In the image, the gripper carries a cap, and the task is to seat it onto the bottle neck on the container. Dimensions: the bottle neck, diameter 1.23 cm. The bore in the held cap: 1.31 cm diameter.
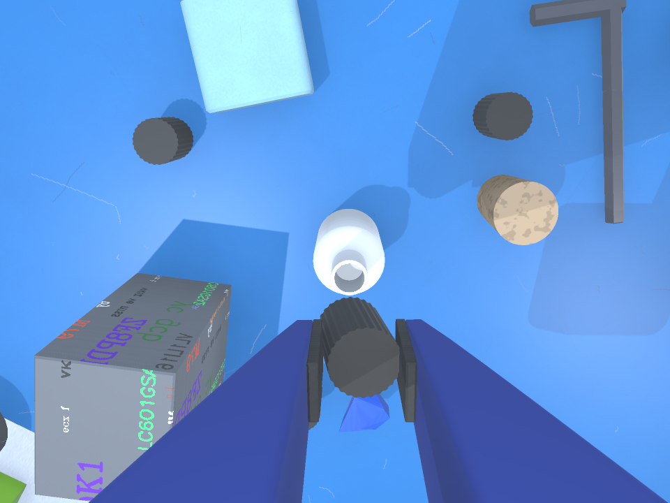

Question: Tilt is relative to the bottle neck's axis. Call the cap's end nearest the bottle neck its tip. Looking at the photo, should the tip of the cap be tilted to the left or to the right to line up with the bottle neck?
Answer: To the right.
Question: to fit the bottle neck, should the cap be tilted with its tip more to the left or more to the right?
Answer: right
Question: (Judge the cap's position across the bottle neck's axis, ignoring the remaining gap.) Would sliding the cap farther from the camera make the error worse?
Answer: Yes
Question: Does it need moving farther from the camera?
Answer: No.
